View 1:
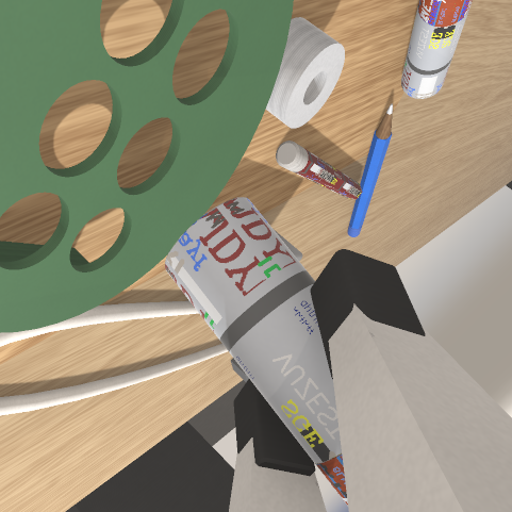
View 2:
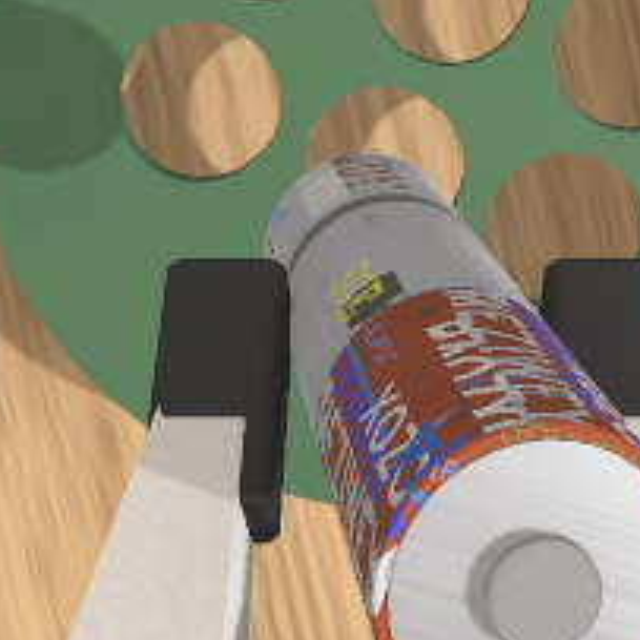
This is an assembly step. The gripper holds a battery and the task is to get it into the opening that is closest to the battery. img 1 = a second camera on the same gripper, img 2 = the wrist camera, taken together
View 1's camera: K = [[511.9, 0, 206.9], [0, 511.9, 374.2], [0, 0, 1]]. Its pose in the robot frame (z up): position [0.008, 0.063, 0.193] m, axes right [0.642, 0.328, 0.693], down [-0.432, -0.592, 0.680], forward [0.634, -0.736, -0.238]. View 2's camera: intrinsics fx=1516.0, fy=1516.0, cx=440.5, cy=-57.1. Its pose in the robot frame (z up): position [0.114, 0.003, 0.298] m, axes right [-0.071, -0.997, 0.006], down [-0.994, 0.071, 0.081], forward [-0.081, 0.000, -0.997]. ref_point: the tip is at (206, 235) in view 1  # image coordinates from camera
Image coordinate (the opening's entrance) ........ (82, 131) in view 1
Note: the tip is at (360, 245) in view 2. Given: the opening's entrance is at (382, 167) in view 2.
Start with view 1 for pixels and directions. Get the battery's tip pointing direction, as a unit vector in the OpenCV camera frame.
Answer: [-0.60, -0.79, 0.11]
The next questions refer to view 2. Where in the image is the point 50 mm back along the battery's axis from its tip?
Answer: (477, 469)
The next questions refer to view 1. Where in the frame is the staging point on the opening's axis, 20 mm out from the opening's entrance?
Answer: (153, 195)
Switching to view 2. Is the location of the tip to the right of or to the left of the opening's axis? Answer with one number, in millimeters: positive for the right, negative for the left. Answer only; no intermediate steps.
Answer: -1.1
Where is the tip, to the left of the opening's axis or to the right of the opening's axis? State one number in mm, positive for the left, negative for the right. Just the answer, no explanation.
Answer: 1.1
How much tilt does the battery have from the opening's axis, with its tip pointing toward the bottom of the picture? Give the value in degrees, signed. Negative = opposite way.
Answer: -1
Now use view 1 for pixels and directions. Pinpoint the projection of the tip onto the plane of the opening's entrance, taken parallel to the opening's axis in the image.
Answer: (83, 126)
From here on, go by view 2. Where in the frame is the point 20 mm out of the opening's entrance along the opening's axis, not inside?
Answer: (376, 211)
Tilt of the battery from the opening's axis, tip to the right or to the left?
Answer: Left
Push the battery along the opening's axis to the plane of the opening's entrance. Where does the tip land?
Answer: (373, 167)
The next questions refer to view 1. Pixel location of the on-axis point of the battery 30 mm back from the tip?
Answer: (316, 374)
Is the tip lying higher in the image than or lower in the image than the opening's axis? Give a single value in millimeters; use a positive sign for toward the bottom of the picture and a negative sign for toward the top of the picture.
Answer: -0.9
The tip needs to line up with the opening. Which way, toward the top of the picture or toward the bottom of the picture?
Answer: Down
